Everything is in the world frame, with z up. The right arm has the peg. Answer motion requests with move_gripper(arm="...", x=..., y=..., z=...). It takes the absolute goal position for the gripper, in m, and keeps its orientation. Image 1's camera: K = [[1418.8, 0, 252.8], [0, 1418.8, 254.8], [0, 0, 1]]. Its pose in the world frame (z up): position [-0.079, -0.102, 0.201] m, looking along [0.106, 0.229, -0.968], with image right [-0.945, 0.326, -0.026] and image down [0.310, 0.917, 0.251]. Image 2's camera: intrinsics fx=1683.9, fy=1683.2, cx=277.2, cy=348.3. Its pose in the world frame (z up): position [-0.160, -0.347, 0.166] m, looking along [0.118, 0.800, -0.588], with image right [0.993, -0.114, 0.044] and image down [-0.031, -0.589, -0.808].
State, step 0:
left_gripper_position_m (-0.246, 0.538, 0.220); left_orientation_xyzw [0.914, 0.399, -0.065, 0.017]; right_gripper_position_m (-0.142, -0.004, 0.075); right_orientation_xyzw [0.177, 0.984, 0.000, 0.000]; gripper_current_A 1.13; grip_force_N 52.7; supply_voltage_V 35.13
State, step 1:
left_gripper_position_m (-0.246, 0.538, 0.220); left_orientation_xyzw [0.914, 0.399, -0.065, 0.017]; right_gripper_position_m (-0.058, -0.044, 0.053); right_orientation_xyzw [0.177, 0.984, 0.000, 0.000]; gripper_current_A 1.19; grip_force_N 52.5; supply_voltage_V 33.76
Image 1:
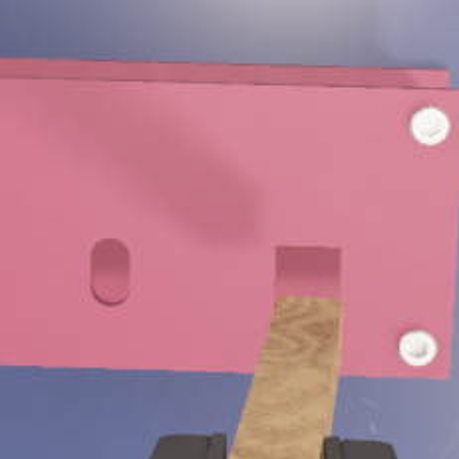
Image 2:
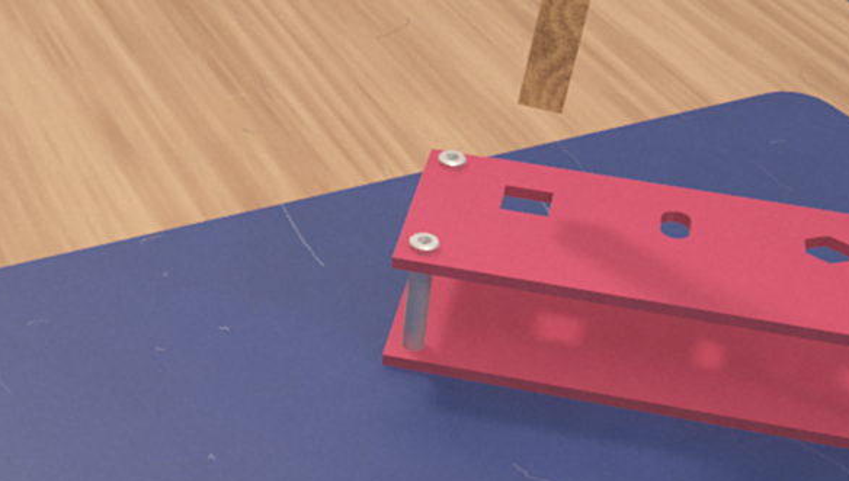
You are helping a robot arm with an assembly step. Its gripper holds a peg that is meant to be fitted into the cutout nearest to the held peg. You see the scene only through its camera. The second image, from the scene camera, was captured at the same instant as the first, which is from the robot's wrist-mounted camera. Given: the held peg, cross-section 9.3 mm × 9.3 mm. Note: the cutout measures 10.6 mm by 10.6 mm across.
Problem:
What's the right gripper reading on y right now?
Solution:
-0.044
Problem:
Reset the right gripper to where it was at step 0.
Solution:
move_gripper(arm="right", x=-0.142, y=-0.004, z=0.075)
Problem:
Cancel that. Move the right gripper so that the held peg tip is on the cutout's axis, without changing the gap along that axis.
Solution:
move_gripper(arm="right", x=-0.058, y=-0.045, z=0.053)
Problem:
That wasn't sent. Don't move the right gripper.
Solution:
move_gripper(arm="right", x=-0.058, y=-0.044, z=0.053)
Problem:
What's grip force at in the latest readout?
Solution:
52.5 N
